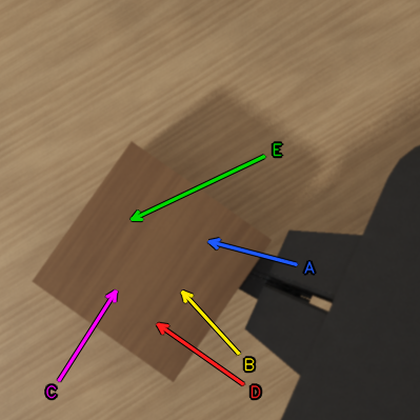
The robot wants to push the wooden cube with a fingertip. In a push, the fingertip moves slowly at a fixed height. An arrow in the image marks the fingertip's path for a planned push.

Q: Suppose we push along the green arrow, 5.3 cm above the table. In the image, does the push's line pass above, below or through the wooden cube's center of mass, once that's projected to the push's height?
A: Above it

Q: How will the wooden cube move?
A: It slides, and turns counterclockwise by about 20° (seen from above).
